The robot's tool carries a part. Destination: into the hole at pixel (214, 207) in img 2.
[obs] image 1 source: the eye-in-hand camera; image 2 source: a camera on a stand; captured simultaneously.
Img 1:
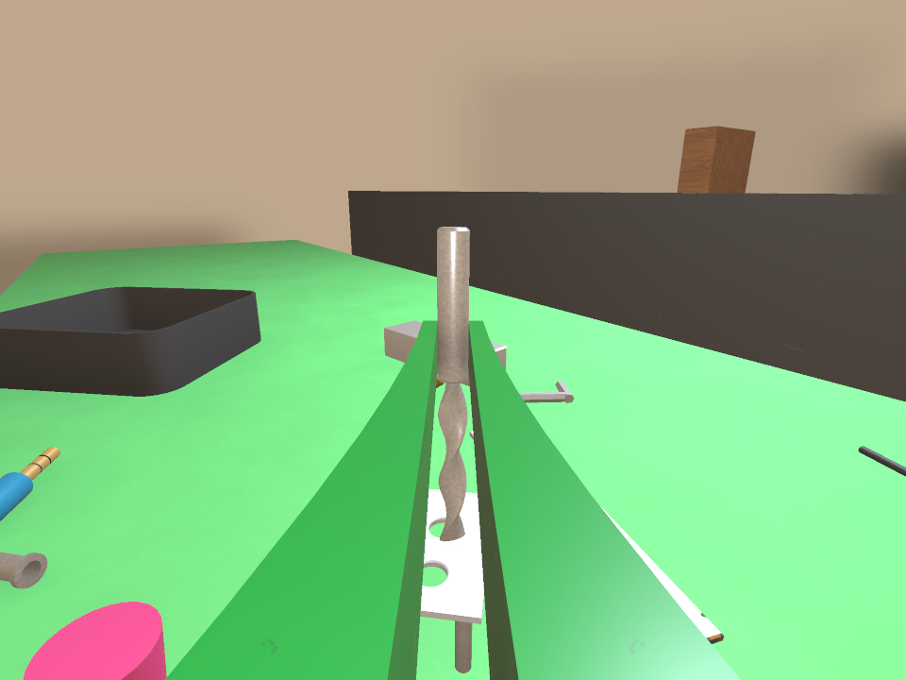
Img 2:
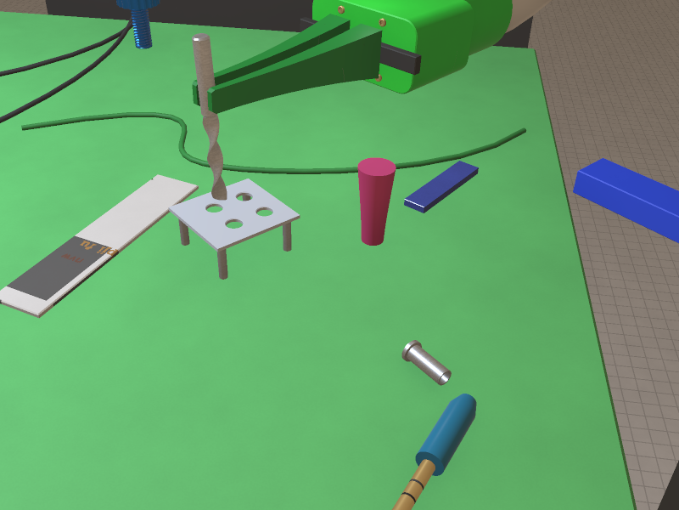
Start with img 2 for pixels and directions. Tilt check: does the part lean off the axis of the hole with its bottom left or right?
Right
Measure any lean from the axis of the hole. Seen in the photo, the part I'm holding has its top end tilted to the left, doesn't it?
Yes
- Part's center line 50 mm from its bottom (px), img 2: (210, 121)
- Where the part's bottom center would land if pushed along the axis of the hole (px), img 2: (220, 201)
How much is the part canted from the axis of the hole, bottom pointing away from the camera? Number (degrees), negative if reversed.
1
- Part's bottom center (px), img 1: (452, 536)
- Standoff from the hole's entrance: 2.0 mm
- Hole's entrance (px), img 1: (442, 527)
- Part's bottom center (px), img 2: (219, 198)
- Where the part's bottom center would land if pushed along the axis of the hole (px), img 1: (452, 541)
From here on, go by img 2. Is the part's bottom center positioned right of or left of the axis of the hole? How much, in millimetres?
Right, 3.5 mm
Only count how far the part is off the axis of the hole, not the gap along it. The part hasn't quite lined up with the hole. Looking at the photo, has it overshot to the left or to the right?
It has overshot to the right.
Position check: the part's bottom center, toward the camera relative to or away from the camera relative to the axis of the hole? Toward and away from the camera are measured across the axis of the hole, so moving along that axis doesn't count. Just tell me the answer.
Away
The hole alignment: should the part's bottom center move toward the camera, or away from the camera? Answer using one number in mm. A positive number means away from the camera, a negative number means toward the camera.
-6.9
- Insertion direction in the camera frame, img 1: [0.00, 0.95, 0.30]
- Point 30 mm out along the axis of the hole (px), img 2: (210, 161)
